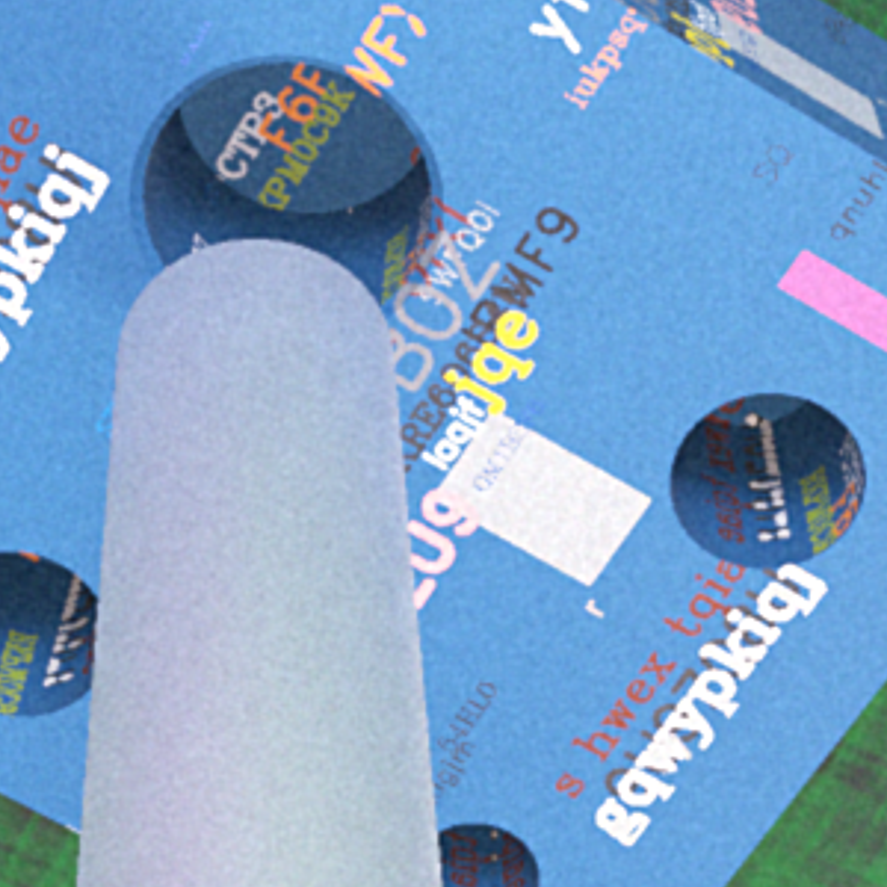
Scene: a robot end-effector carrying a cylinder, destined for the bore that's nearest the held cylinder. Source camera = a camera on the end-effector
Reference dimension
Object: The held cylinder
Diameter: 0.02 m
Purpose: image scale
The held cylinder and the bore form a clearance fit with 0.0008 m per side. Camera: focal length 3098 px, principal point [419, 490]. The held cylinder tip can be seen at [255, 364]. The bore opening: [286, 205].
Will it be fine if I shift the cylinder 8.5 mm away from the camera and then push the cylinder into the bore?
Not yet. That move goes the wrong way. Tilt the cylinder's rear end 5° left and 3° toward the camera, pivoting on its tip. Shift the cylinder 8.5 mm toward the camera. Then slide it straight in.
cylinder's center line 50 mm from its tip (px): [258, 763]
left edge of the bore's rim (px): [143, 178]
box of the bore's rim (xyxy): [142, 67, 431, 338]
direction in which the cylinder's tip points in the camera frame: [-0.05, -0.50, 0.87]
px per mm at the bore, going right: 13.5
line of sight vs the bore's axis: 21°
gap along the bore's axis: 10.3 mm
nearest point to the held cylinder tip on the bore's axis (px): [276, 257]
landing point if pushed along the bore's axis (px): [266, 309]
